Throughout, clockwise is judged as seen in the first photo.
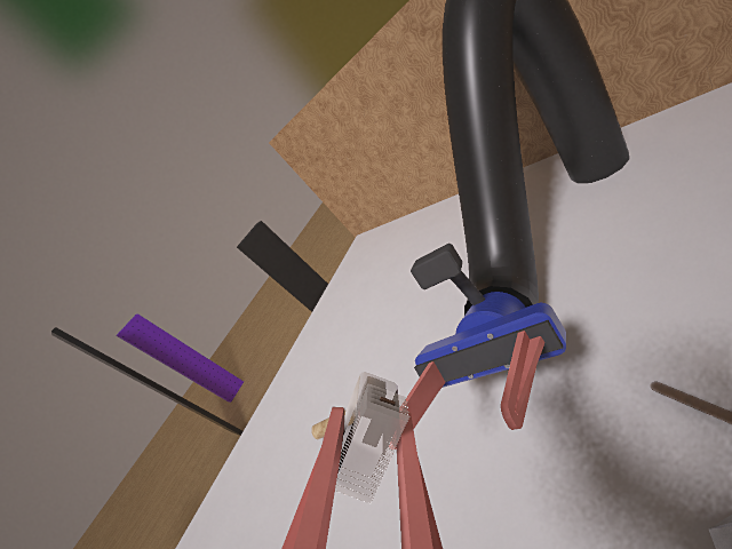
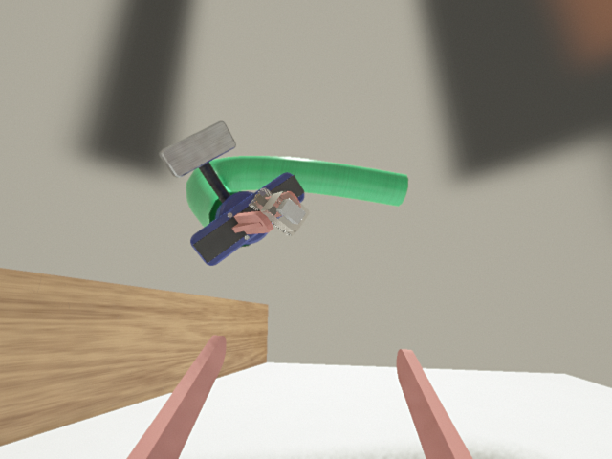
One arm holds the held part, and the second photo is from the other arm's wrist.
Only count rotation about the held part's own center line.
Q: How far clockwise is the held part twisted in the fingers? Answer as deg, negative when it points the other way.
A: 18

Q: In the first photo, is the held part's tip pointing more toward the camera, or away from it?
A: Away

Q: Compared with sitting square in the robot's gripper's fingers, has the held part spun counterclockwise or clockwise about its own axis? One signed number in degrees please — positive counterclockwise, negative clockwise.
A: -18
